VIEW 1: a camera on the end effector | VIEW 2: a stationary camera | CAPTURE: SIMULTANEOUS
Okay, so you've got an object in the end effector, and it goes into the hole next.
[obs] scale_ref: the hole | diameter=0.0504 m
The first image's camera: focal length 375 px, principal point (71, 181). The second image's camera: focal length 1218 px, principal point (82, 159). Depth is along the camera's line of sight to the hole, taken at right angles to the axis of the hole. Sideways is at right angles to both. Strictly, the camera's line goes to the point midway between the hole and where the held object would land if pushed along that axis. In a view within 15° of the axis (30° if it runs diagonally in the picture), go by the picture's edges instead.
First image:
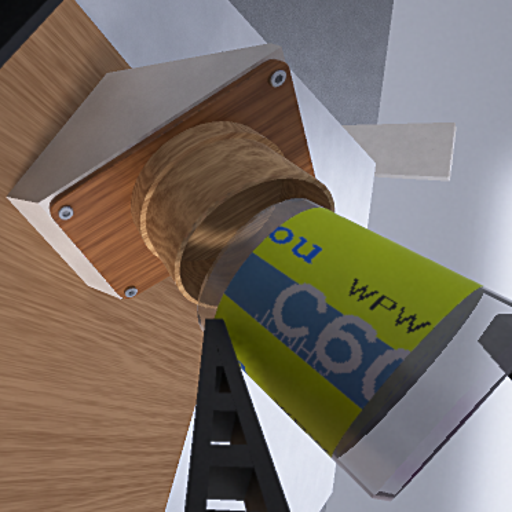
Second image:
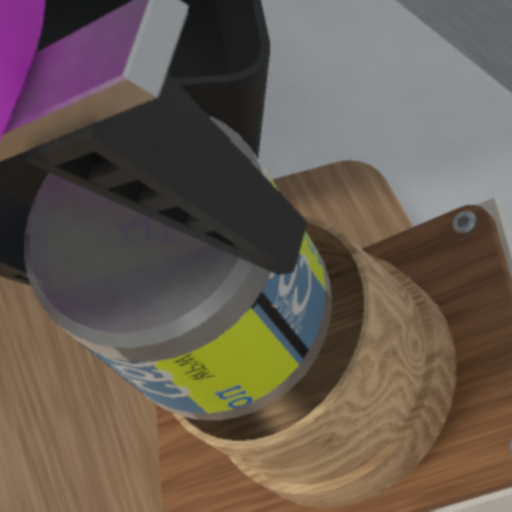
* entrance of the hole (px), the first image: (256, 249)
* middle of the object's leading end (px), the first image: (254, 267)
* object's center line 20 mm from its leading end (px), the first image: (321, 315)
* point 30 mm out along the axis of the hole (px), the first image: (333, 330)
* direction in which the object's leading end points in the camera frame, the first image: [-0.48, -0.44, 0.76]
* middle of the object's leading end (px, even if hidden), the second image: (222, 312)
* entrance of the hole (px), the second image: (258, 326)
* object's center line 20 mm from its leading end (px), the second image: (190, 276)
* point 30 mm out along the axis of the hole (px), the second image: (174, 267)
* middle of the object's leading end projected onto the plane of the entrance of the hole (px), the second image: (239, 324)
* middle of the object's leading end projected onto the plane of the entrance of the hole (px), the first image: (241, 252)
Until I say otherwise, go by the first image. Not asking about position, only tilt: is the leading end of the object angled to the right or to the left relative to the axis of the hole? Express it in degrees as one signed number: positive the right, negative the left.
-13
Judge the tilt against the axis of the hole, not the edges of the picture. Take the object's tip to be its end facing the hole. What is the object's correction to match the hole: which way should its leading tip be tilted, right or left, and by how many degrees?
Right, 13 degrees
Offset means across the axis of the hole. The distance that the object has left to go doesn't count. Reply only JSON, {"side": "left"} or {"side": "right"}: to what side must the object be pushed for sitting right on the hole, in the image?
{"side": "right"}
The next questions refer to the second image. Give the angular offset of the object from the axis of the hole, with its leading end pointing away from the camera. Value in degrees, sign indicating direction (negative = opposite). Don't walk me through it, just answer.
+16
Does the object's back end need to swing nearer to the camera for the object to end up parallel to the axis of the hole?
no
